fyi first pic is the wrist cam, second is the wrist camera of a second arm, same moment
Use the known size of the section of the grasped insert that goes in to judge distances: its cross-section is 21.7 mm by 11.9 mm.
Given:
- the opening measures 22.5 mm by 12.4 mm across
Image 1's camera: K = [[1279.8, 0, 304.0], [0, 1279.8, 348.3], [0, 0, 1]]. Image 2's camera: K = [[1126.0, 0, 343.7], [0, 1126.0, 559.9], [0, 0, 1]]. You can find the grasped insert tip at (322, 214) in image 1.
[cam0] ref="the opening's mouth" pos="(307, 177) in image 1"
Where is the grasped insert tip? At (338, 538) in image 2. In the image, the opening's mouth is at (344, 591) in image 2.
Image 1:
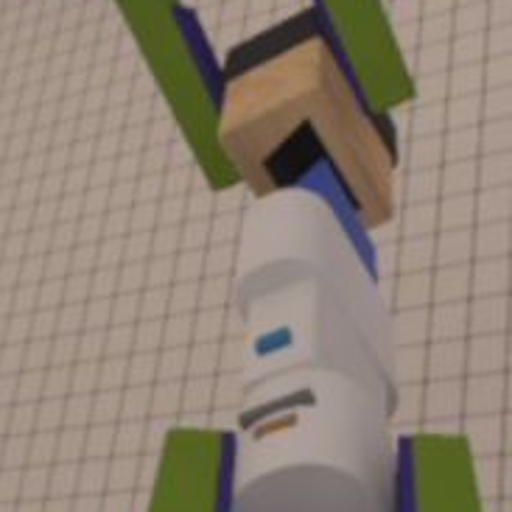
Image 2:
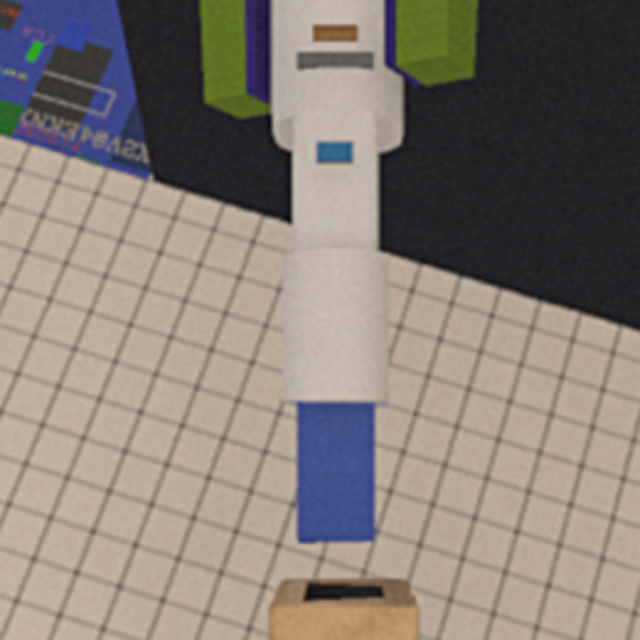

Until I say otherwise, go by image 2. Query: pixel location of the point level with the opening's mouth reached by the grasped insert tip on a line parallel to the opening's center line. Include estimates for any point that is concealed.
(338, 587)
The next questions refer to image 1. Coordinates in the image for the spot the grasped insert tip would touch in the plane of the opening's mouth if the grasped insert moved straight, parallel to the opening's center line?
(322, 193)
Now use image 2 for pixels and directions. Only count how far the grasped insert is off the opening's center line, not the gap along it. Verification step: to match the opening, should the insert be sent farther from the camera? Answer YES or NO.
NO
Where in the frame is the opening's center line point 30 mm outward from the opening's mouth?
(344, 399)
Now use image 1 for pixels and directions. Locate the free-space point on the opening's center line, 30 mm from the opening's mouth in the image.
(303, 262)
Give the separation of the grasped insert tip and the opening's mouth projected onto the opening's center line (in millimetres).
8.0
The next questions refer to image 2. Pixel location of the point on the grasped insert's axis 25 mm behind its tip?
(338, 381)
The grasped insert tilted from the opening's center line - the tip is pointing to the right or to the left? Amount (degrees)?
0°
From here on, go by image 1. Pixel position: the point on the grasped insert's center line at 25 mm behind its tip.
(320, 290)
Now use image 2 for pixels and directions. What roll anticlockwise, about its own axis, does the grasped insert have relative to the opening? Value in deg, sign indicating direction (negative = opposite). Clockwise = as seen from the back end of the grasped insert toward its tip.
-2
